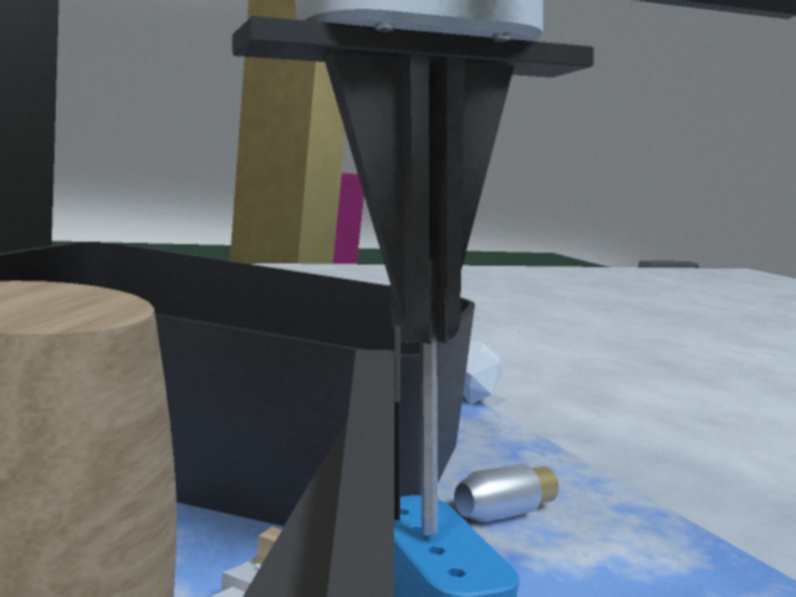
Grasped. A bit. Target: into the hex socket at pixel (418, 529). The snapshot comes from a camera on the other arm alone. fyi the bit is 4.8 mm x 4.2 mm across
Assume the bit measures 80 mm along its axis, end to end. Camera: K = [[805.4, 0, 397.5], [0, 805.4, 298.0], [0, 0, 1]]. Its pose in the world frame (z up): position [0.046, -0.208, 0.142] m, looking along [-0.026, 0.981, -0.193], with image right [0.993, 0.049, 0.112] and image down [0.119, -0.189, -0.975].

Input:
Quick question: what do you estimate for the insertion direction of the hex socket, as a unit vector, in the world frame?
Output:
[0.00, 0.00, -1.00]
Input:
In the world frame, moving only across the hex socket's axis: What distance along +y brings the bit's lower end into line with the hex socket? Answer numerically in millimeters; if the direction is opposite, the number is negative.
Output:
+6
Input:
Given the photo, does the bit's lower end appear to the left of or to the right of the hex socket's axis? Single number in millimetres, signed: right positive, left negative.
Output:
+3
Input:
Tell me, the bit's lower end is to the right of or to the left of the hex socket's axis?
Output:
right
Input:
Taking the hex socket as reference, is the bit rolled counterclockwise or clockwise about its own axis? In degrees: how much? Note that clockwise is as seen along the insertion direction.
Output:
Unclear from this view: somewhere between 20 deg clockwise and 15 deg counterclockwise. I'd look again from closer, or from another side.
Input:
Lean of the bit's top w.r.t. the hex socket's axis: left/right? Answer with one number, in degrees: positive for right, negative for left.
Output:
-8
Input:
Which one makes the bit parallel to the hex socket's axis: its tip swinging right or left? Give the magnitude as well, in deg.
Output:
left, 8 deg
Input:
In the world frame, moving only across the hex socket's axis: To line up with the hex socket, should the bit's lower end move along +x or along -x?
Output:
-x
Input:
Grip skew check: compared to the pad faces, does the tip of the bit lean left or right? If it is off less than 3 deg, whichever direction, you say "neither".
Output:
neither
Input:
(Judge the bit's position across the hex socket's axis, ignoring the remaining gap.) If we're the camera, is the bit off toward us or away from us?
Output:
toward us
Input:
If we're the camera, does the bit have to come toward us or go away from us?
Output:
away from us
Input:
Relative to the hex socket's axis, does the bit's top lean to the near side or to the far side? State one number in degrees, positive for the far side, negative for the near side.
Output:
+5
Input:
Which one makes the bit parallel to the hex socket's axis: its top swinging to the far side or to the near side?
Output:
near side
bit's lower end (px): (429, 533)
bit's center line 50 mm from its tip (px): (428, 362)
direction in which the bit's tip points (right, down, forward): [0.01, 0.99, 0.10]
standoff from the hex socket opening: 3 mm
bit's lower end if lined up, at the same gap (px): (419, 521)
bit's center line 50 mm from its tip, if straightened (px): (451, 367)
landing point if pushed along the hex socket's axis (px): (428, 541)
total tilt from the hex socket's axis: 9 deg
